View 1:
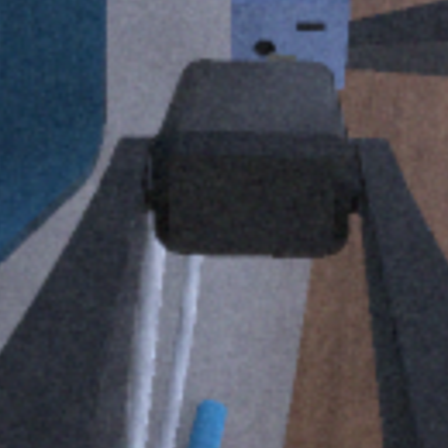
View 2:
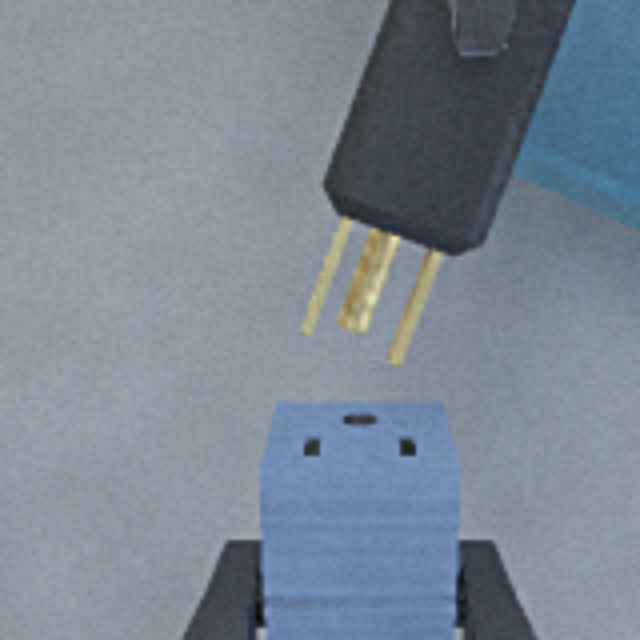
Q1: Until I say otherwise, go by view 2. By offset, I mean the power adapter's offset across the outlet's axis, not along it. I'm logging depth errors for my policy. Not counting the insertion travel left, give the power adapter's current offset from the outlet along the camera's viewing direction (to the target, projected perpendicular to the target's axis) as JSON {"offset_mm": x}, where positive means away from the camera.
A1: {"offset_mm": 7}
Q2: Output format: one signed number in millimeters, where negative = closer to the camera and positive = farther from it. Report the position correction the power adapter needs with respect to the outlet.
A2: -7
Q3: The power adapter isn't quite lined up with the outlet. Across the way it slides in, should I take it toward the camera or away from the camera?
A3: toward
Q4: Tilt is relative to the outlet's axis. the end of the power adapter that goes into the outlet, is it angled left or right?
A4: left
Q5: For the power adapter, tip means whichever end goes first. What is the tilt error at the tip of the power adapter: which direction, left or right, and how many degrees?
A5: Left, 20°
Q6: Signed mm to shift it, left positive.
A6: -1 mm
